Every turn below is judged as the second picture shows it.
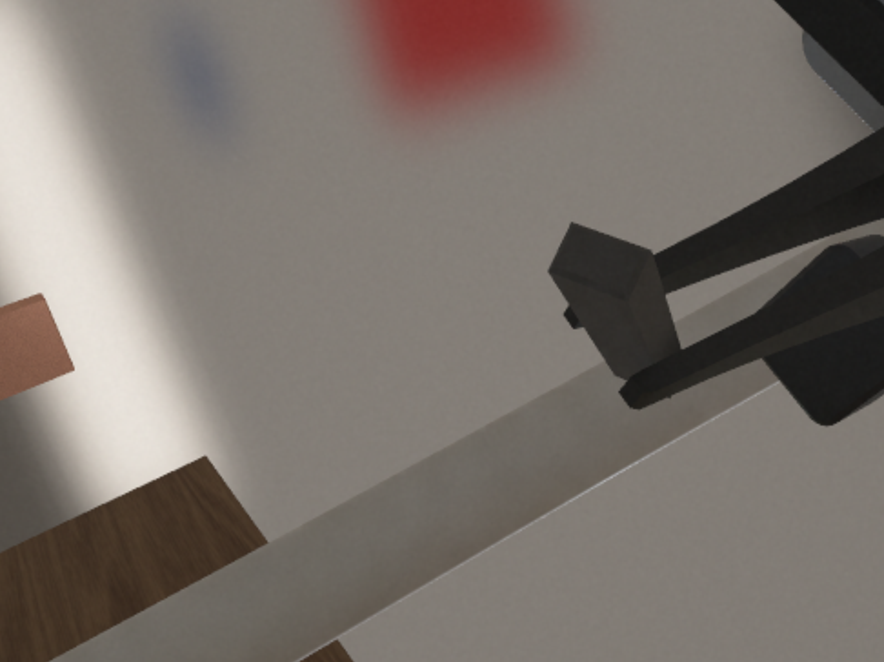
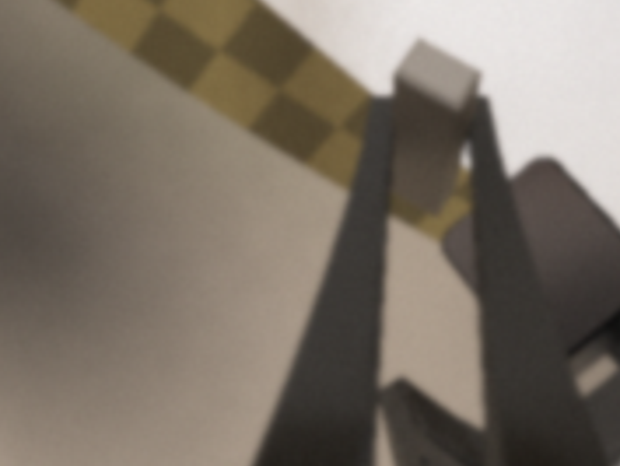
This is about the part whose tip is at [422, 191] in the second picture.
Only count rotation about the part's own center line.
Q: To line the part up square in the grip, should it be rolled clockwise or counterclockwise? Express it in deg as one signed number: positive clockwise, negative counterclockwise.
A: -31
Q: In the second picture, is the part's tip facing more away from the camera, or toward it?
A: Away
